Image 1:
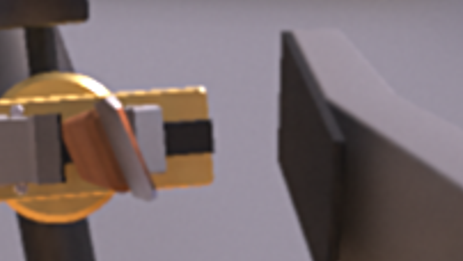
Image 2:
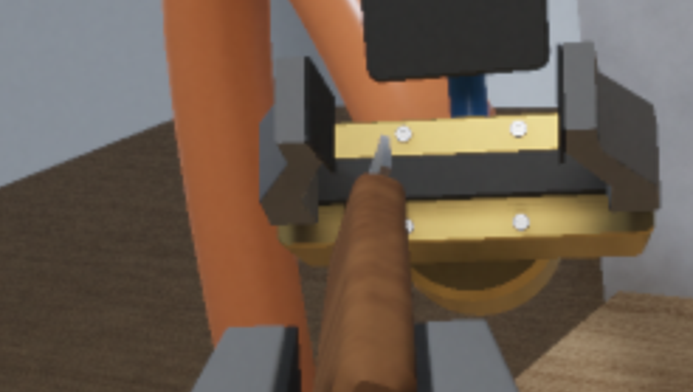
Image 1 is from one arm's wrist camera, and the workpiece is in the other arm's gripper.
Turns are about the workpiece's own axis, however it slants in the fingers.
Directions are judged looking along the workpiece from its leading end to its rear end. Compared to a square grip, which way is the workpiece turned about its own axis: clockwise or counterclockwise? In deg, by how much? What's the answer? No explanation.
counterclockwise, 19°

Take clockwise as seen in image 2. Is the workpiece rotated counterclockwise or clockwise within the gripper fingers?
clockwise

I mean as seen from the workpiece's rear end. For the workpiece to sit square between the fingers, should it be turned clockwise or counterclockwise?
counterclockwise
